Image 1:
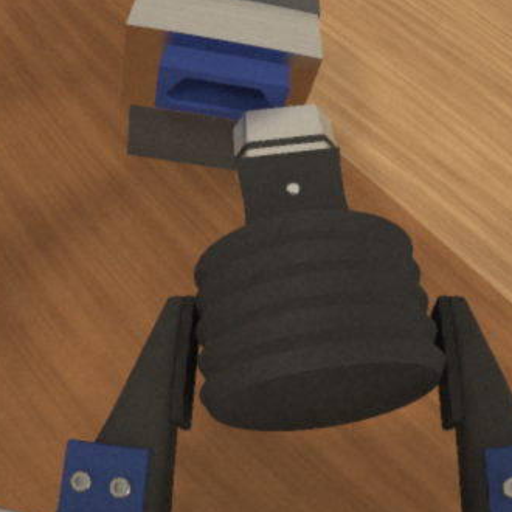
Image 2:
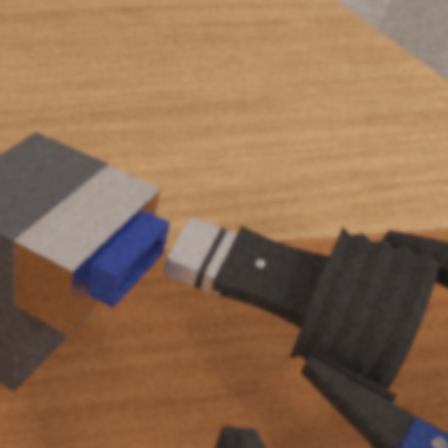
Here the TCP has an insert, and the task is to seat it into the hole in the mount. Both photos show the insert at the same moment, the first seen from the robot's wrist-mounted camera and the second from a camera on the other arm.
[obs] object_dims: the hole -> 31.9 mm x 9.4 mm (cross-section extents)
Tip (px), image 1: (280, 115)
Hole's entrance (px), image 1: (220, 97)
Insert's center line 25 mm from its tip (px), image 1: (290, 179)
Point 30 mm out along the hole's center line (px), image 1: (213, 173)
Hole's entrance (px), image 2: (142, 263)
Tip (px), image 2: (178, 241)
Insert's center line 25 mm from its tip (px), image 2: (240, 264)
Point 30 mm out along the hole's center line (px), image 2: (214, 299)
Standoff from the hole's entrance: 5 mm
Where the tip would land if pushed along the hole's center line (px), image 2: (166, 235)
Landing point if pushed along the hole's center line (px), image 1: (280, 102)

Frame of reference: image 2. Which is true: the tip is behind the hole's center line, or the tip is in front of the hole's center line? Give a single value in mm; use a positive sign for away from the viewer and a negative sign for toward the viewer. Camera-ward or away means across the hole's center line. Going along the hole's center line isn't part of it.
12

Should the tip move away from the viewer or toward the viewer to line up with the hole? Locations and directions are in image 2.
Toward

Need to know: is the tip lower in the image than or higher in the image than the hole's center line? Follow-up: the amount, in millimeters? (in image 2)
Higher, 14 mm

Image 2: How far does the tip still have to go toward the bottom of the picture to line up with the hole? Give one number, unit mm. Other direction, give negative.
14

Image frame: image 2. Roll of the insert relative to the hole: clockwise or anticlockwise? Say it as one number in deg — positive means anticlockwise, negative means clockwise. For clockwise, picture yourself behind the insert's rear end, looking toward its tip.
16.7

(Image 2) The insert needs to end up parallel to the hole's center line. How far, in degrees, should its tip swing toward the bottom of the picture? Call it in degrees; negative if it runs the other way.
-4.8

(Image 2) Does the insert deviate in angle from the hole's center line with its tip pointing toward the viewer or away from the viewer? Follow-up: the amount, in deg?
Toward, 2.0 degrees

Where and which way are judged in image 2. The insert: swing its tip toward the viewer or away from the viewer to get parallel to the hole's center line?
Away

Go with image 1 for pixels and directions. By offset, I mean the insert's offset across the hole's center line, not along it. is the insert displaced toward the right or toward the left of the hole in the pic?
toward the right

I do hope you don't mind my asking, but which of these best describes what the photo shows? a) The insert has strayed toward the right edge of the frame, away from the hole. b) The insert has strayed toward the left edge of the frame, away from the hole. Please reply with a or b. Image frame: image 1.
a

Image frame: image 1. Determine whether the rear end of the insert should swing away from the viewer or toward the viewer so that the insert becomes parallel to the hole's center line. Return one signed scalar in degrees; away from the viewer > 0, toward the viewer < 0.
1.3
